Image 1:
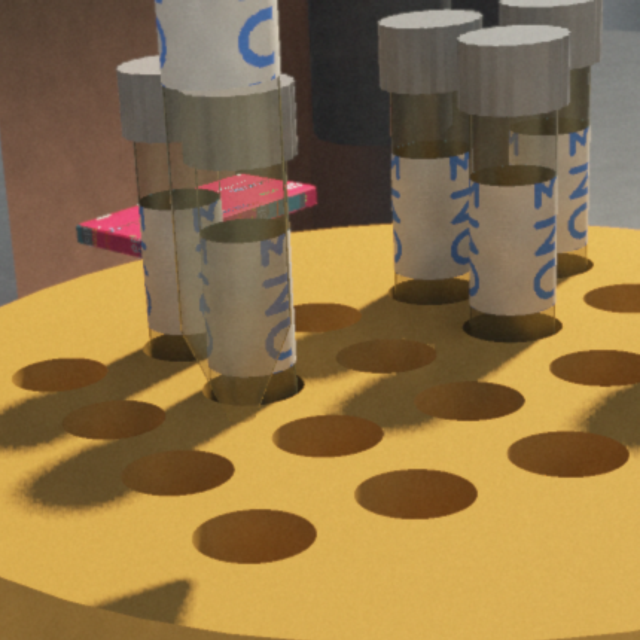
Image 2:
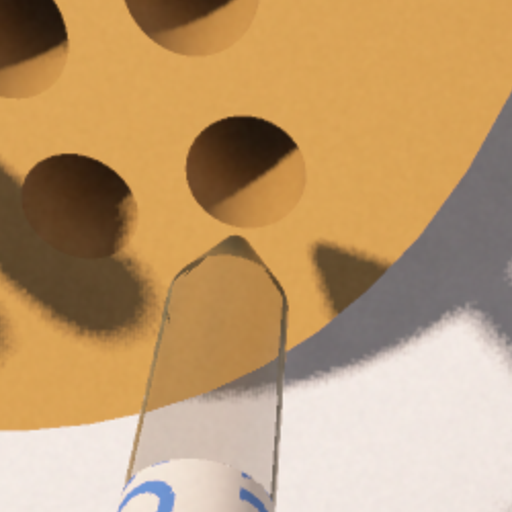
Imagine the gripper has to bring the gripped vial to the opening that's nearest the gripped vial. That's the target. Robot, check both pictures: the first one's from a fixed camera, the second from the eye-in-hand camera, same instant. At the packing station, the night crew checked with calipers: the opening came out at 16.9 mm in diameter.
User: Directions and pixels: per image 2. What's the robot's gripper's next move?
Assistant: It's lined up and straight, so push it straight in.
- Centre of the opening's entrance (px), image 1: [254, 535]
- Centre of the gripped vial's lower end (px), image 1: [241, 417]
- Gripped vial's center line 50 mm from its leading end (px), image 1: [217, 31]
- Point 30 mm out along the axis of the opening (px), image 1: [241, 325]
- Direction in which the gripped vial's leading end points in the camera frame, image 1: [0.10, 0.92, 0.38]
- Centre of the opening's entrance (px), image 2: [245, 174]
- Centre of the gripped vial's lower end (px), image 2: [236, 247]
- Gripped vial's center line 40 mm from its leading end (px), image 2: [203, 478]
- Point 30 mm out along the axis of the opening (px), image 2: [227, 302]
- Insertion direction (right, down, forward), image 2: [0.04, -0.73, 0.68]
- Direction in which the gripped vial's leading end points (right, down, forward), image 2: [0.03, -0.73, 0.68]
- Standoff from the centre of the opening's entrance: 17.3 mm
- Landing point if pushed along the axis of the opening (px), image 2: [246, 179]
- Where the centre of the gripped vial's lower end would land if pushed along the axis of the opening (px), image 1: [248, 536]
